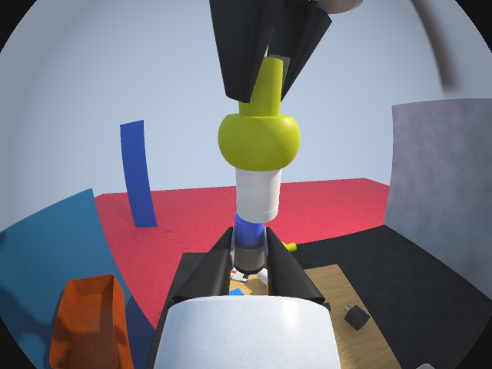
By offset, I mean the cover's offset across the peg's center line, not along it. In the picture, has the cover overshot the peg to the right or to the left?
It has overshot to the right.
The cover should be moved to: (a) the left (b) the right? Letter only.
a
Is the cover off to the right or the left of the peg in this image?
The right
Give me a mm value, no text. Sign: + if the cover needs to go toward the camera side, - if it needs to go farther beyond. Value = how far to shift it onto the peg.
-4.5
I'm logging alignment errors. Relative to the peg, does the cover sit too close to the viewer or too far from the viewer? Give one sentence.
It sits too close to the viewer.
